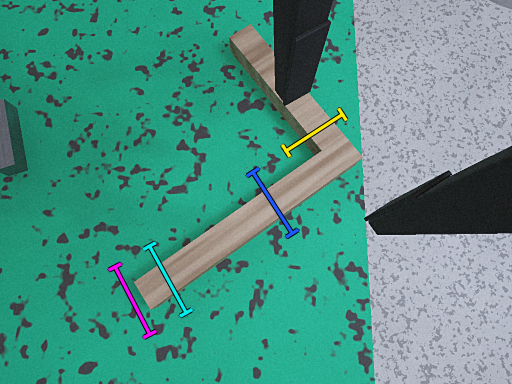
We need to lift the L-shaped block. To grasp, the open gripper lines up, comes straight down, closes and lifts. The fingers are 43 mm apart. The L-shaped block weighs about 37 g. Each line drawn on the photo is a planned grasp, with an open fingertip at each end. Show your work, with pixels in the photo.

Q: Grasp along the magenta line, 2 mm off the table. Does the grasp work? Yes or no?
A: Open fingertips: (115, 266) and (149, 334)
Way in: clear.
Between the pads: nothing. They close 4 mm to the side of it.
Answer: No
